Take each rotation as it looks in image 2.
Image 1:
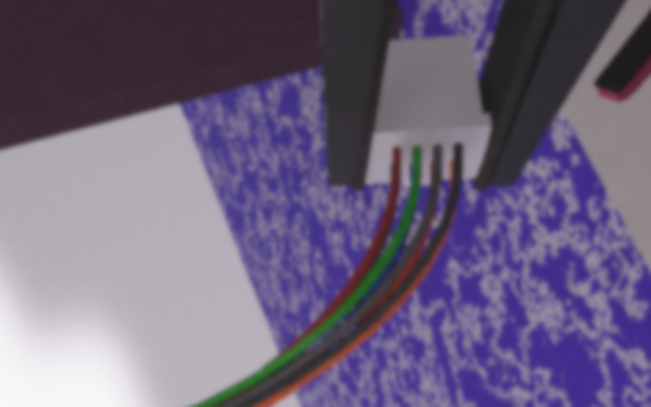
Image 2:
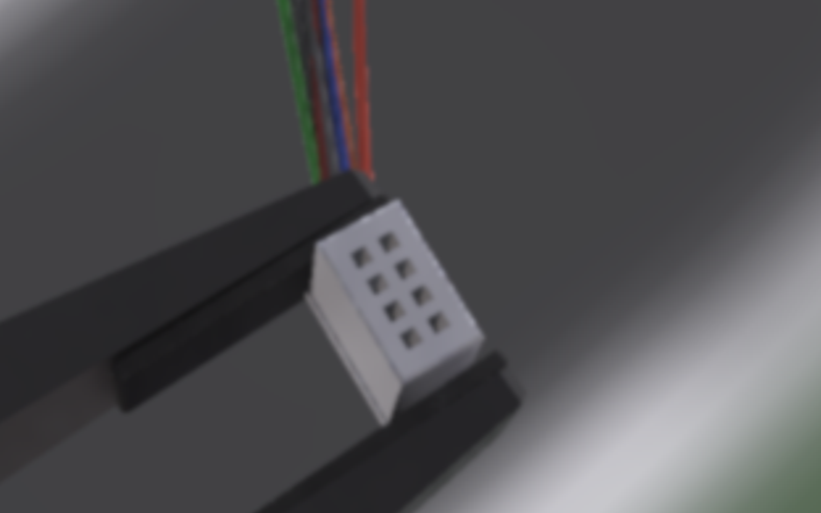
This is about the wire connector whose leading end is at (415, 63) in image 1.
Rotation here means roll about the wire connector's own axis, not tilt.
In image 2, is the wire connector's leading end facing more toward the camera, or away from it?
toward

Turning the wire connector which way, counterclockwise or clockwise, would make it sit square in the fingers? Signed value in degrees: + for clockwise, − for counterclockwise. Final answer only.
-4.3
